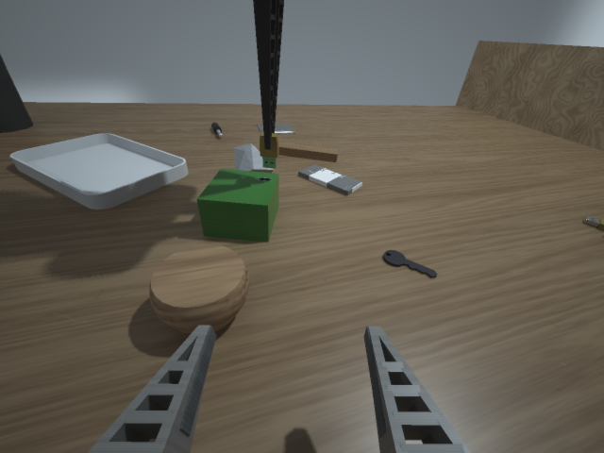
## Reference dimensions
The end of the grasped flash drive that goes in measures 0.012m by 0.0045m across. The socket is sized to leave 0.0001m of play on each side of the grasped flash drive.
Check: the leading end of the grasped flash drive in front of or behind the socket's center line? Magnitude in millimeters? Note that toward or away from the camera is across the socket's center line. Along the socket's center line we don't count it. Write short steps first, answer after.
Tip at [269, 167], socket at [264, 179]
Gap along the axis ≈ 13.3 mm
Pushed straight in, it lands at [269, 180]
Its miss has a component of 0.6 px toward the viewer
Scale that way ≈ 0.46 px/mm
Offset = 0.6 / 0.46 = 1.3 mm
Final answer: 1.3 mm in front
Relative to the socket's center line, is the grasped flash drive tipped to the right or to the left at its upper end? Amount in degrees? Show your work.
Tip at [269, 167]
10 mm back along its center line: [269, 157]
If it were straight, that would be at [269, 156]
The difference has a component of 0.2 px to the left
At about 1.11 px/mm, that's 0.2 / 1.11 = 0.2 mm
Its upper end leans asin(0.2 / 10) = 1° that way, so its tip points to the right
Final answer: 1° left
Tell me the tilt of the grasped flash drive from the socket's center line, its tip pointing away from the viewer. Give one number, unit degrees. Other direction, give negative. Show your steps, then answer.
If it were straight, the grasped flash drive would be seen about 67° from end-on
It's seen about 59° from end-on
Its upper end leans 67 - 59 = 8° toward the viewer, so its tip points away from the viewer
Final answer: 8
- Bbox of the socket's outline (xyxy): [258, 177, 271, 181]
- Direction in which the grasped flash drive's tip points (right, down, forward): [-0.07, 0.74, 0.67]
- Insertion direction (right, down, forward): [-0.07, 0.82, 0.57]
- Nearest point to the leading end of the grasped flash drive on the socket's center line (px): [264, 166]
